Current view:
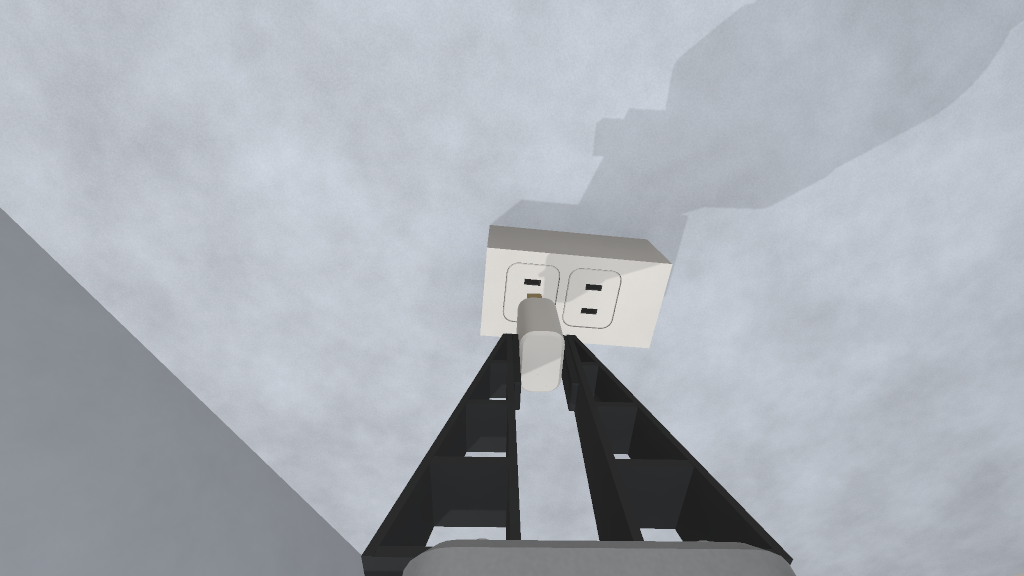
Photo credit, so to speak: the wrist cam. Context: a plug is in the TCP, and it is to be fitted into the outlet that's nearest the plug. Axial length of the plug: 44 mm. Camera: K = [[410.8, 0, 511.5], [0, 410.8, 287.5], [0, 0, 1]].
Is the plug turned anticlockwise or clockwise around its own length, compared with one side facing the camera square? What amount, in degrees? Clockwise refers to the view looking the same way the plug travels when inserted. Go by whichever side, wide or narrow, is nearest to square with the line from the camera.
10 degrees clockwise
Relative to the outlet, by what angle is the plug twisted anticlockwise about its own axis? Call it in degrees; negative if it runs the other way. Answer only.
4
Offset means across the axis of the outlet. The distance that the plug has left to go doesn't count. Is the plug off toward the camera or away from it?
away
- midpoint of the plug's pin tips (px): [533, 307]
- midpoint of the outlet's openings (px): [530, 294]
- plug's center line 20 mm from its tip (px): [536, 329]
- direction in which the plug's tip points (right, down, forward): [-0.02, -0.41, 0.91]
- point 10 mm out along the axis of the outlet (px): [532, 303]
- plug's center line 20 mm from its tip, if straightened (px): [536, 329]
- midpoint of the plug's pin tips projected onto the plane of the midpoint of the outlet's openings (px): [531, 296]
